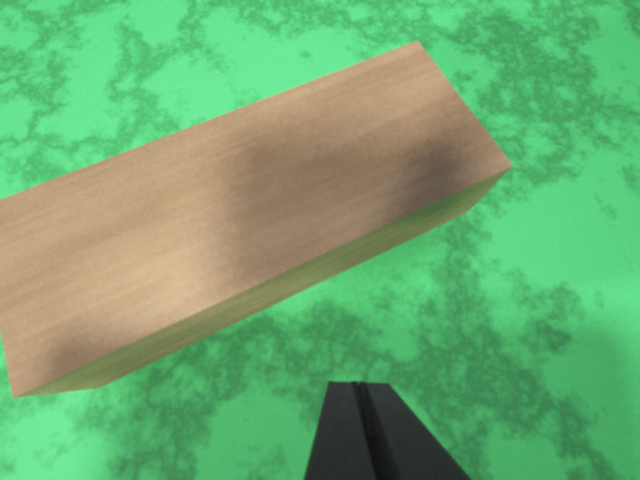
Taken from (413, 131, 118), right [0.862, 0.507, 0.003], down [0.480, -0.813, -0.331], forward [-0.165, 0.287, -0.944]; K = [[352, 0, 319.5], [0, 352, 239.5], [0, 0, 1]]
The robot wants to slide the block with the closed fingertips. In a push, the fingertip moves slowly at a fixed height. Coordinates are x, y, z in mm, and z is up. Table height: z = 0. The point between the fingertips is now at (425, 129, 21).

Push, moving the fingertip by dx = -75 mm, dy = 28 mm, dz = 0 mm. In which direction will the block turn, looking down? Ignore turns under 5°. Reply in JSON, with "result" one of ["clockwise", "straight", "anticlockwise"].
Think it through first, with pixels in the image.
The push goes from (357, 395) to (187, 177).
In the image, it goes mostly up.
The center of mass is at (261, 210). Projected to the push's height, it's at (259, 204).
The push's line passes left of the center of mass.
Pushing up, left of the center of mass, turns it clockwise.
Answer: {"result": "clockwise"}
